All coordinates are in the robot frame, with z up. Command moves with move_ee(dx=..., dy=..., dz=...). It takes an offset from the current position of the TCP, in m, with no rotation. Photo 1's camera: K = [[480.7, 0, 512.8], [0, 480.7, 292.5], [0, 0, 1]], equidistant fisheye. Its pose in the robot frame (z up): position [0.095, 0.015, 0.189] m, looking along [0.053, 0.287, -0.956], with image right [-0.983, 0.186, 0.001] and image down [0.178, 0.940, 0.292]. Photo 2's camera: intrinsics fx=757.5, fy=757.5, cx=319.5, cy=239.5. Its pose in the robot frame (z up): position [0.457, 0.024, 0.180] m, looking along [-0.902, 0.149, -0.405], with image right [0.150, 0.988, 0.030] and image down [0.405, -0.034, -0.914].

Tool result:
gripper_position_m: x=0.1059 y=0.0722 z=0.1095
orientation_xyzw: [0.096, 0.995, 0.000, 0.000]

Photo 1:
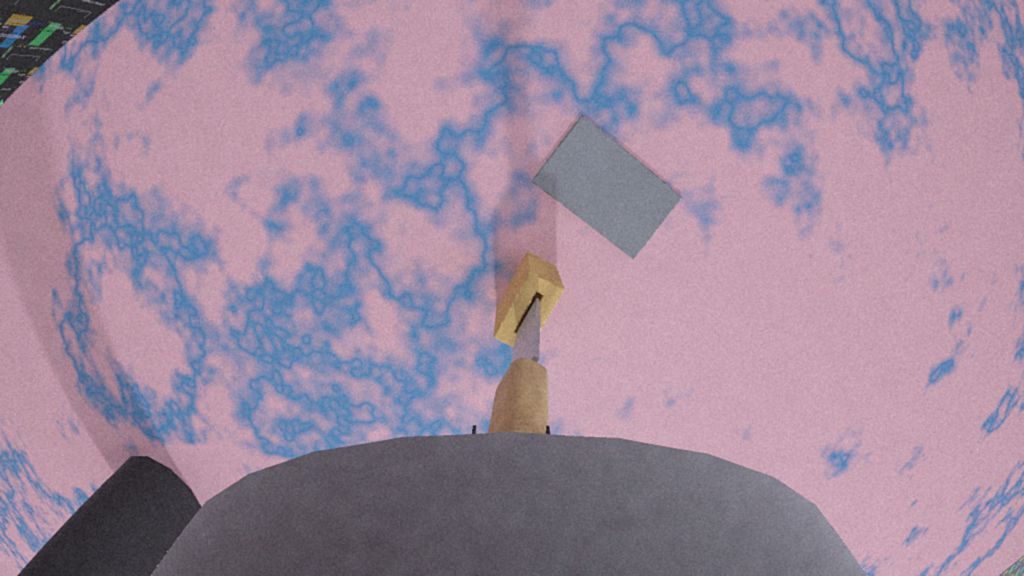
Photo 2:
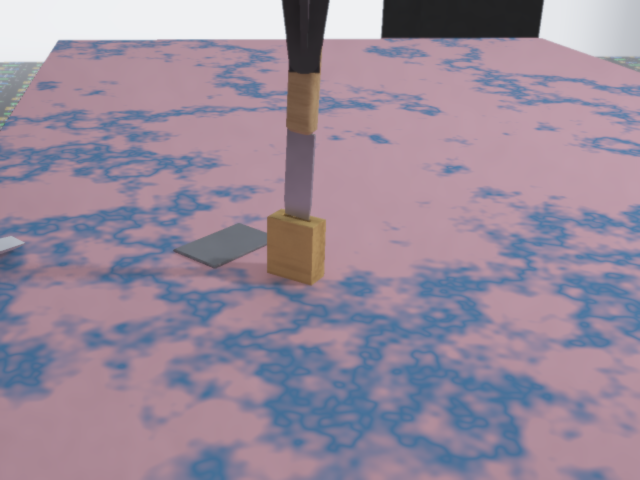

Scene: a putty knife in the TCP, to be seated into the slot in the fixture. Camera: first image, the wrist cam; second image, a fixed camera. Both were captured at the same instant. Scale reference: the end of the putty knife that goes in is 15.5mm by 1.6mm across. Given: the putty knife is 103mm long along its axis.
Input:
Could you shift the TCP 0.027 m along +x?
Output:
move_ee(dx=0.0270, dy=0.0000, dz=0.0000)
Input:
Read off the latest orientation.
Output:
[0.096, 0.995, 0.000, 0.000]
